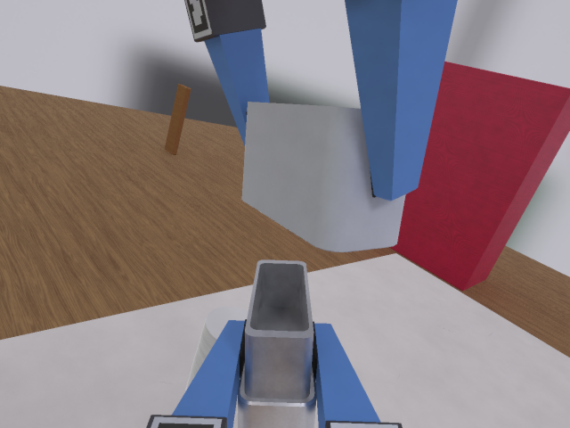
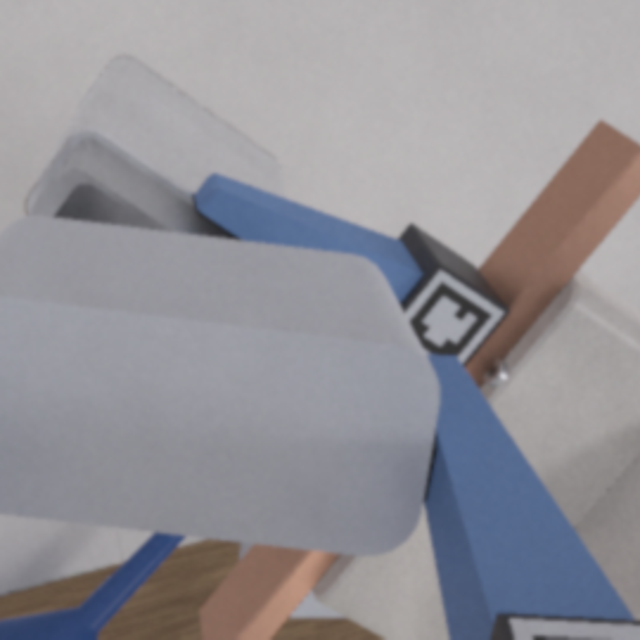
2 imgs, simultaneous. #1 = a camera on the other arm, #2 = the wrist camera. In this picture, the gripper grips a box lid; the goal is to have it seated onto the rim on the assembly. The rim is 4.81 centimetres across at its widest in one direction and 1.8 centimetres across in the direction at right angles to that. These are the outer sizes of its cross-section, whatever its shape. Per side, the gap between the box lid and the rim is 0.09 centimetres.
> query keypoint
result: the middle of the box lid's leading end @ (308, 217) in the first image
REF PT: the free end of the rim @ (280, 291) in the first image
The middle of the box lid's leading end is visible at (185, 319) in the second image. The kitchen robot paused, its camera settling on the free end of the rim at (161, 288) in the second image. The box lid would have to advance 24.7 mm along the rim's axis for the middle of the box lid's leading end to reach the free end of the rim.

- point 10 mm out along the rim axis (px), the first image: (281, 262)
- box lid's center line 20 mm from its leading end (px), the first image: (316, 149)
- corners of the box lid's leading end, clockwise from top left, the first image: (236, 197), (298, 195), (407, 245), (326, 255)
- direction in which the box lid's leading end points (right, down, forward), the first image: [-0.09, 0.96, 0.26]
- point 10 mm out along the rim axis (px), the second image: (158, 314)
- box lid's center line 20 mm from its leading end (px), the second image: (182, 382)
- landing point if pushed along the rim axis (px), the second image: (189, 254)
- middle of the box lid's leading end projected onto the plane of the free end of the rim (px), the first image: (304, 292)
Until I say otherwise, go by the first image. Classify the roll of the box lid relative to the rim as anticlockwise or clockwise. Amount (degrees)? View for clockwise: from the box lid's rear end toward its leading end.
28° anticlockwise
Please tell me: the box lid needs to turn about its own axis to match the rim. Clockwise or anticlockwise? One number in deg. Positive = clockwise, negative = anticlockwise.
28
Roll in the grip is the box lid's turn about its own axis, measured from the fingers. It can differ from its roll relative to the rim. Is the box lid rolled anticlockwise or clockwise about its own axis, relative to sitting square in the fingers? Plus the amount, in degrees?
4° clockwise
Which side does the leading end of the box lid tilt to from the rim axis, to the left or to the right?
left
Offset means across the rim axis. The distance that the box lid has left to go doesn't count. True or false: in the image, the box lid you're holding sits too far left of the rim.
False
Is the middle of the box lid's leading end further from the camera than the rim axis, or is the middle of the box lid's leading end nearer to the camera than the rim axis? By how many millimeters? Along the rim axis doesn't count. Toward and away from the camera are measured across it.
0.1 mm nearer
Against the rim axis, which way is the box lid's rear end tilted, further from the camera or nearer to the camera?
further
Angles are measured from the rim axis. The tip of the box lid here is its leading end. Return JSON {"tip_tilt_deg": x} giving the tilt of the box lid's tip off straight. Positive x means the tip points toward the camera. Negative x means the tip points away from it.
{"tip_tilt_deg": 2}
